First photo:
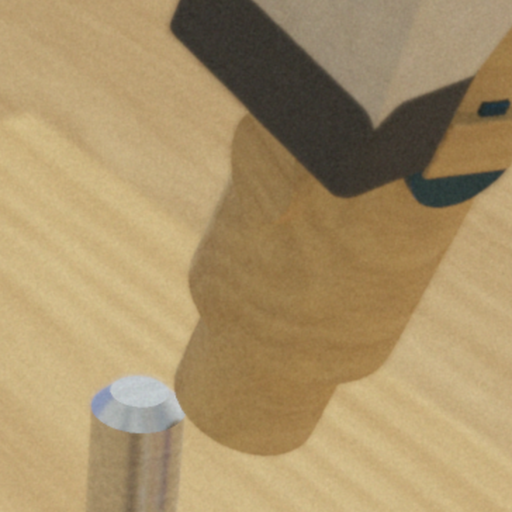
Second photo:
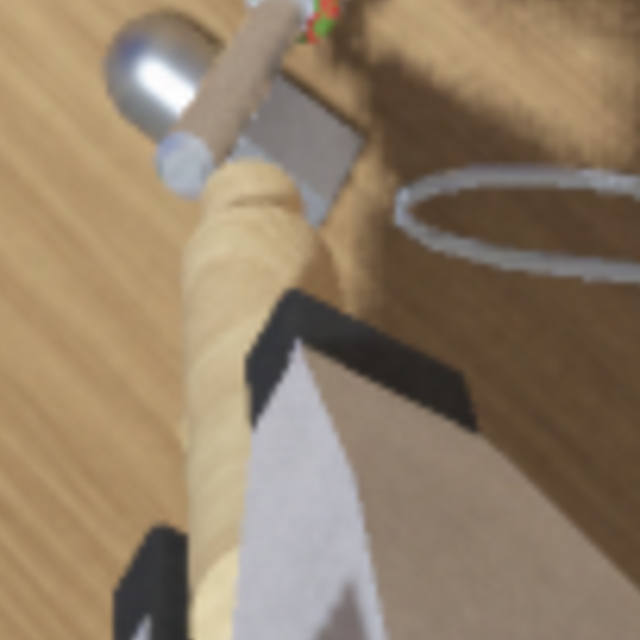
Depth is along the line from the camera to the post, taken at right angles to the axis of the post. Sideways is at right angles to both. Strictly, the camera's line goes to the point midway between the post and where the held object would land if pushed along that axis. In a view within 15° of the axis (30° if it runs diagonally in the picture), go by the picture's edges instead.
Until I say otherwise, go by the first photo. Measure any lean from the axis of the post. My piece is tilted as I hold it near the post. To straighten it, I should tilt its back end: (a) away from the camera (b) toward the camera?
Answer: a
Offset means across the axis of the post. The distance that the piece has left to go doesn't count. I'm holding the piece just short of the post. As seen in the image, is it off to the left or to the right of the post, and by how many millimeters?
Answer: To the right, 8.7 mm
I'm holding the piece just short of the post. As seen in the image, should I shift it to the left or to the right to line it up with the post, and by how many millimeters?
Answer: To the left, 8.7 mm
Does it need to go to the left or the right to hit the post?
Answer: left
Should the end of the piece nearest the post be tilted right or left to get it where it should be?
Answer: right
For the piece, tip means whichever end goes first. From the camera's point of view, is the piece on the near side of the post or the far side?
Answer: The near side.
